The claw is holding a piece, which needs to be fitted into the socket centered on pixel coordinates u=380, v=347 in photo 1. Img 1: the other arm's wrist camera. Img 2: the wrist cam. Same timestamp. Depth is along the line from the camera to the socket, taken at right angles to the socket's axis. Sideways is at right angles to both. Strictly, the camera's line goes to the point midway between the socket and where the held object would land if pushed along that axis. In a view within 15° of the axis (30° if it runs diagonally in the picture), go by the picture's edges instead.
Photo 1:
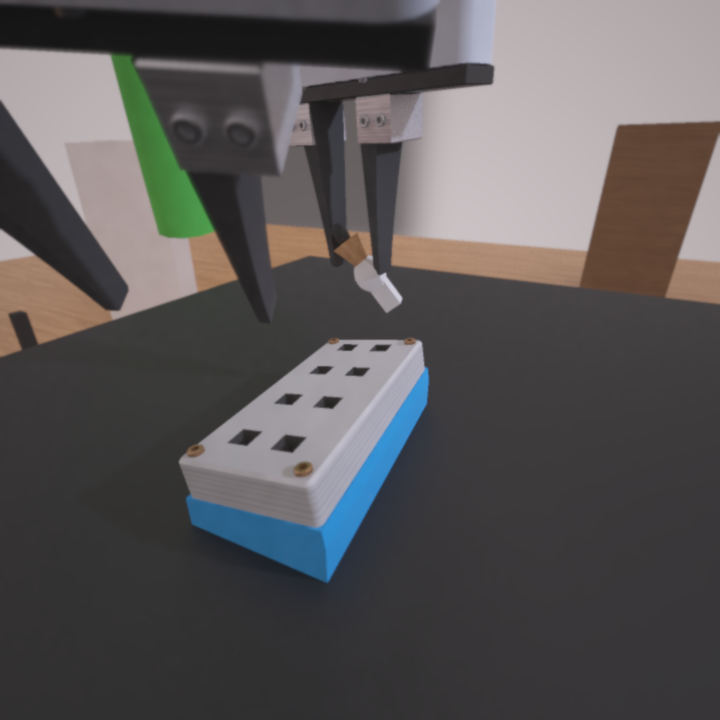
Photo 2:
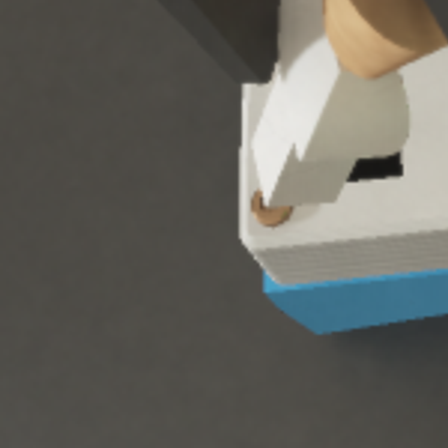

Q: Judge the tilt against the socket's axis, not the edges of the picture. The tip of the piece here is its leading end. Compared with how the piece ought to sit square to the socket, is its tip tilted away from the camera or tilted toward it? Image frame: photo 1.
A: Toward it

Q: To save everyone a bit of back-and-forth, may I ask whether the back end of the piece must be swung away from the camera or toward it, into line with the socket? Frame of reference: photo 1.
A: Toward

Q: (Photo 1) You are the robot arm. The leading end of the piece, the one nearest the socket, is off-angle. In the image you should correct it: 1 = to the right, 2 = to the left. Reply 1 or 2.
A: 2

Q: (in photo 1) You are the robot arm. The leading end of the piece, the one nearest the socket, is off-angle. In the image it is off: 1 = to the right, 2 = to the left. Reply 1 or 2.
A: 1

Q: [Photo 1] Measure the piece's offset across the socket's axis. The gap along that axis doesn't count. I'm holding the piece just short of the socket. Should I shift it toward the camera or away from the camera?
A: I should shift it toward the camera.

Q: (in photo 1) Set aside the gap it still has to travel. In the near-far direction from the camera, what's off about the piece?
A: It's too far from the camera.

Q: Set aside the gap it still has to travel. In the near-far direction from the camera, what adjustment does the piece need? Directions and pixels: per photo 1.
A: Move it nearer the camera.

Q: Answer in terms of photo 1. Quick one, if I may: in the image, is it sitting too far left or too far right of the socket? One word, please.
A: right

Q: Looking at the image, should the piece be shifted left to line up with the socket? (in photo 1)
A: Yes

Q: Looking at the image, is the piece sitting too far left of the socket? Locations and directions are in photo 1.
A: No
